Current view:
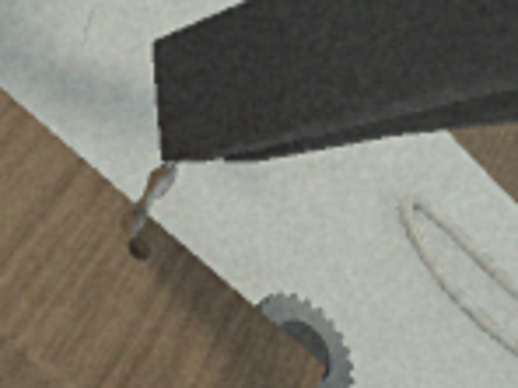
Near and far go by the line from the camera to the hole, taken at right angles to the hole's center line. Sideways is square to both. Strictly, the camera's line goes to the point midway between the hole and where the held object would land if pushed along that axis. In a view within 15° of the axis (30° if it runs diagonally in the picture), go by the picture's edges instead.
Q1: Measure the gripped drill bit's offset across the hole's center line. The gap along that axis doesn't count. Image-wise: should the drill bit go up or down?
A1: Down
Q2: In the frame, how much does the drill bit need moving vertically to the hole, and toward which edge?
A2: 4.2 mm, toward the bottom edge
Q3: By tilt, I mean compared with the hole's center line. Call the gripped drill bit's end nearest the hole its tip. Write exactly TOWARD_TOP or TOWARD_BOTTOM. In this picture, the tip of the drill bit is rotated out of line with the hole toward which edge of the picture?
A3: TOWARD_BOTTOM
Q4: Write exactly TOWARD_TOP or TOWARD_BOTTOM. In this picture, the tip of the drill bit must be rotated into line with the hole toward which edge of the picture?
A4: TOWARD_TOP
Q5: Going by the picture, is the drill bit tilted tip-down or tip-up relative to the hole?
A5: tip-down
